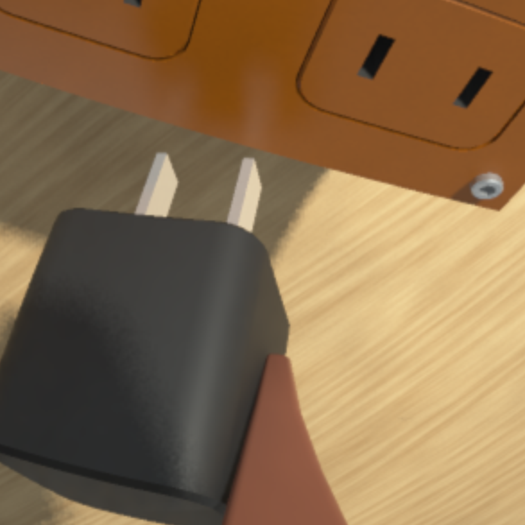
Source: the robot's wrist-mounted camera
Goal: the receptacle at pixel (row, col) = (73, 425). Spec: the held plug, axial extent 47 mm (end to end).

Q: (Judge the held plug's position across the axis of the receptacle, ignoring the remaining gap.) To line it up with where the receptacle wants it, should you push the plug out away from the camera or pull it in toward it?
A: Pull in
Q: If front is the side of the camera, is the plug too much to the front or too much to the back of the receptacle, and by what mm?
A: Too much to the back, 22.2 mm.
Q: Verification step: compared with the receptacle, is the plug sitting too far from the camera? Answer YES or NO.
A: YES
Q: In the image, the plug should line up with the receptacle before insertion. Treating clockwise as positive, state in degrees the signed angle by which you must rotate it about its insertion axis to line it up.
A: +24°
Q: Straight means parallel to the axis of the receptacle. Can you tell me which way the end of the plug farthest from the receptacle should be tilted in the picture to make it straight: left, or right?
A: Right
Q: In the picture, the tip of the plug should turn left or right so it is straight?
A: left
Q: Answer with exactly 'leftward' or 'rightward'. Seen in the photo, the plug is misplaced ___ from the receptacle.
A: leftward
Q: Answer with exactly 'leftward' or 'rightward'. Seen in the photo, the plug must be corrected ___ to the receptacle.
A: rightward
